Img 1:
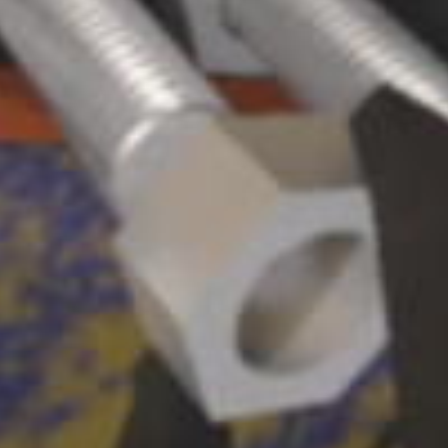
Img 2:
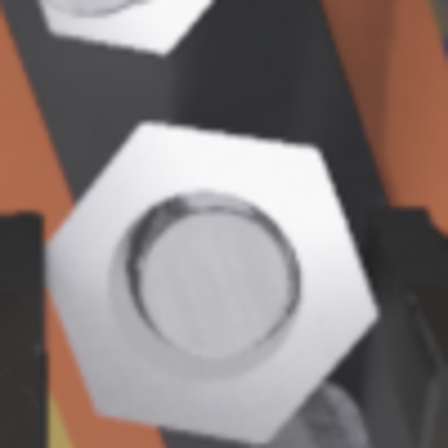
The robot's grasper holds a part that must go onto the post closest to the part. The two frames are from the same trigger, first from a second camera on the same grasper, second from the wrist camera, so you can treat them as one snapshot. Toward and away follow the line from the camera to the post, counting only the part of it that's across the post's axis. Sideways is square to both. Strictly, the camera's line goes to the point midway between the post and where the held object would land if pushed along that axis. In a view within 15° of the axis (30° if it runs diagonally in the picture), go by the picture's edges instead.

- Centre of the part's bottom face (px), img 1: (238, 226)
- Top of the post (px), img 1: (181, 172)
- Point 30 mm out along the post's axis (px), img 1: (316, 352)
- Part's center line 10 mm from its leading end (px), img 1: (291, 283)
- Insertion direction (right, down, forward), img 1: [-0.37, -0.60, 0.71]
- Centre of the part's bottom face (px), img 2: (214, 268)
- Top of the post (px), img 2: (214, 283)
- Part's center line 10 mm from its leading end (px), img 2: (207, 281)
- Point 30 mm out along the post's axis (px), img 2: (208, 358)
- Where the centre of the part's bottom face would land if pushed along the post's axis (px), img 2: (215, 252)
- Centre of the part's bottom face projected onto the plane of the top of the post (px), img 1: (204, 182)

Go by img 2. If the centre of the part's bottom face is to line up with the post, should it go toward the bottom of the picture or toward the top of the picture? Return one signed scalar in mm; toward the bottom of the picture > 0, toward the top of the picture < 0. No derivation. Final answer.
3.2

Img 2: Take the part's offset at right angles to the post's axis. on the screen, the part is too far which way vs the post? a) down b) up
b

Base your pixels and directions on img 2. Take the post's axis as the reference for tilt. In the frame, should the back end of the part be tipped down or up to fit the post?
down

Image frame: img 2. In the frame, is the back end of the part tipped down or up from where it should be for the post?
up

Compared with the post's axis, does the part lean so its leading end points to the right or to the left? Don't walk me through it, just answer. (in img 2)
Right

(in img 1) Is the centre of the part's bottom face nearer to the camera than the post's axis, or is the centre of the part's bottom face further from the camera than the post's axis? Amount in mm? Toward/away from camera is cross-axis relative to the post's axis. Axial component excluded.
2.9 mm further

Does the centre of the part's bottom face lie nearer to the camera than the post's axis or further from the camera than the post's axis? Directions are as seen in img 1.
Further

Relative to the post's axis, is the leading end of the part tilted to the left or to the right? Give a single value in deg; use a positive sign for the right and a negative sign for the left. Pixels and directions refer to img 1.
-4.4
